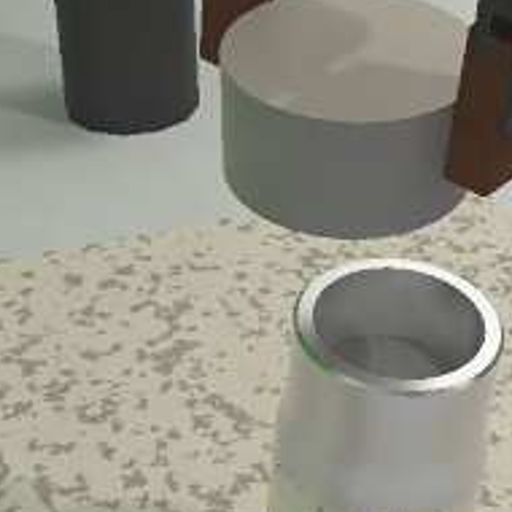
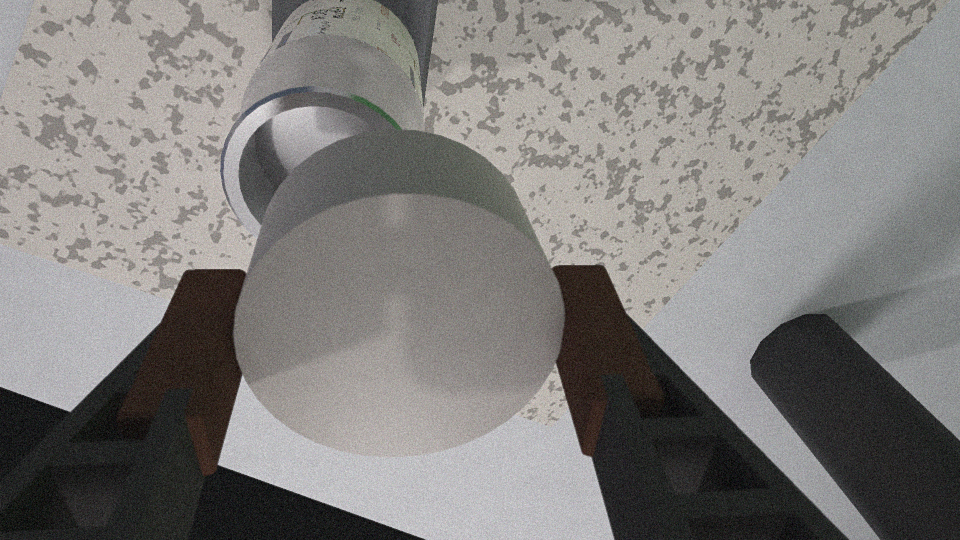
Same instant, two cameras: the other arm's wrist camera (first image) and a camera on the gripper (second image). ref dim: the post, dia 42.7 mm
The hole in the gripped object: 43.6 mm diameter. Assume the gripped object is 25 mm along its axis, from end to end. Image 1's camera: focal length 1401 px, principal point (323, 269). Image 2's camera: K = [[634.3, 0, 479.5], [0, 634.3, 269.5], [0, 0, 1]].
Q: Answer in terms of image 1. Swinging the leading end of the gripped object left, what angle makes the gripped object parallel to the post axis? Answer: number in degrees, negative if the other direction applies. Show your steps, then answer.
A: Leading end at (348, 165)
20 mm back along its center line: (351, 74)
If it were straight, that would be at (358, 74)
The difference has a component of 6.2 px left
At about 5.43 px/mm, that's 6.2 / 5.43 = 1.1 mm
Its tail end leans asin(1.1 / 20) = 3° that way, so its leading end points right
=> +3
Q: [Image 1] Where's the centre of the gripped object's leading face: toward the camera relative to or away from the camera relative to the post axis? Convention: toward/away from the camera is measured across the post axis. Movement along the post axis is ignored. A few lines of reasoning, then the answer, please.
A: Image 1: leading end at (348, 165), post at (399, 320)
Image 2: leading end at (399, 257), post at (323, 184)
Let g be the gap along the axis, d the offset away from image 1's camera, and s the offset to the right in image 1
s ≈ -14.0 mm
In image 1 it looks 28.2 mm out along the axis: 0.77 g + 0.63 d + 0.02 s = 28.2
In image 2 it looks 15.7 mm across the axis (right is positive): 0.74 d - 0.68 s = 15.7
Solving: g = 30.2 mm, d = 8.4 mm
=> away
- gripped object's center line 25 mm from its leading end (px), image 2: (405, 342)
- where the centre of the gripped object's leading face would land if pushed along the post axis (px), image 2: (398, 183)
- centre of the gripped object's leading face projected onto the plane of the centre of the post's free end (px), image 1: (334, 285)
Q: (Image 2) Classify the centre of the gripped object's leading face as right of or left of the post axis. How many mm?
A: right, 16.1 mm
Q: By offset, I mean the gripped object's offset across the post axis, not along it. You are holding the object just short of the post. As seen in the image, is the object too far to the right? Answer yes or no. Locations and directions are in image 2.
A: Yes
